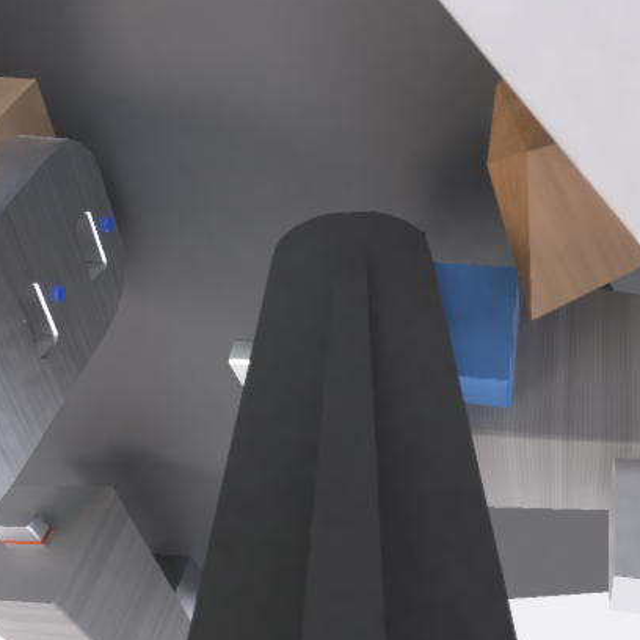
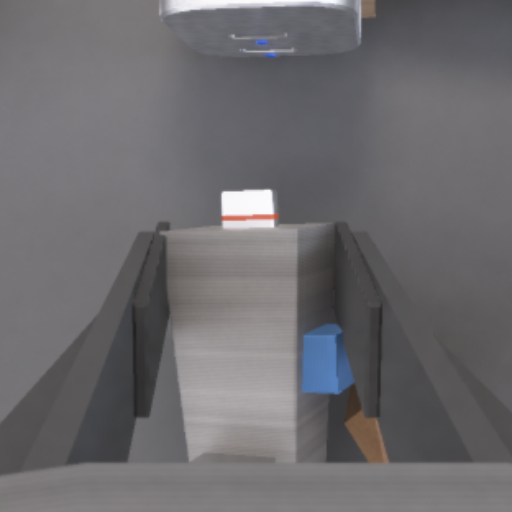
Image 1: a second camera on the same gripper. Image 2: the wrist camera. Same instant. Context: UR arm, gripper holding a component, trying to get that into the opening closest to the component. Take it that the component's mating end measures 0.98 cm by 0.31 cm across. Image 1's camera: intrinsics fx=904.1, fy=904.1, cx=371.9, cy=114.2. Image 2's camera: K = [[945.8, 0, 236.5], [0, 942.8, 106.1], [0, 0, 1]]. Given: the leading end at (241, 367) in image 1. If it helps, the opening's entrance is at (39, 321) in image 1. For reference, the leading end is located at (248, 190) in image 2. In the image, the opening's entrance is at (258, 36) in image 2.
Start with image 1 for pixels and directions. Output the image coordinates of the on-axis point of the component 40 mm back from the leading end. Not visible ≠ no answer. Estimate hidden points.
(584, 399)
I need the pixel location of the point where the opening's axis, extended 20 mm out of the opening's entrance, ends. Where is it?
(183, 342)
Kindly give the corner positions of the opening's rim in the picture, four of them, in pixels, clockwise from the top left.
(35, 282), (57, 338), (43, 359), (19, 303)
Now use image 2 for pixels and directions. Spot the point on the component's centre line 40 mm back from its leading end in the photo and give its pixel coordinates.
(258, 424)
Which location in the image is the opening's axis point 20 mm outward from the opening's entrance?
(258, 147)
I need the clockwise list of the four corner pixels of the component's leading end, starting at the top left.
(221, 191), (270, 189), (276, 189), (227, 191)
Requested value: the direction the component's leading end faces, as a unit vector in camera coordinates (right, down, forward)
[-0.04, -1.00, 0.09]
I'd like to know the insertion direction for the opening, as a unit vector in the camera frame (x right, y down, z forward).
[0.00, -0.99, 0.12]
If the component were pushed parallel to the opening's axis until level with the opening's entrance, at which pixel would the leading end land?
(248, 35)
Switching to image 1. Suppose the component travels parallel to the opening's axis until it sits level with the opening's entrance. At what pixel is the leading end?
(37, 337)
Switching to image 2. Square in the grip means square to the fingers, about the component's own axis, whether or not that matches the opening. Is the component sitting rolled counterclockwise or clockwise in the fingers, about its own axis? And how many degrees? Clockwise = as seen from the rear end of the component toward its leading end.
counterclockwise, 23°
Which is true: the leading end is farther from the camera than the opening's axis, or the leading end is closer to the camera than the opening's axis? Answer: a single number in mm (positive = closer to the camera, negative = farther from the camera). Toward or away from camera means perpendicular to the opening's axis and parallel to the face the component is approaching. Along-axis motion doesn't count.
+1.0
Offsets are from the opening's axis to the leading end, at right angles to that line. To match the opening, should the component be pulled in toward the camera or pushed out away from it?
Pushed out
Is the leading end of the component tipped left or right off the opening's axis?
left
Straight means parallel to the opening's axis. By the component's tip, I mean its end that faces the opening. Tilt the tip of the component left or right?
Right
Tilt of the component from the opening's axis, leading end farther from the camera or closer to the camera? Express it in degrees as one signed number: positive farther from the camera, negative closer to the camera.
-2
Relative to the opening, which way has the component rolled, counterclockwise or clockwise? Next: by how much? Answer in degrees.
counterclockwise, 14°
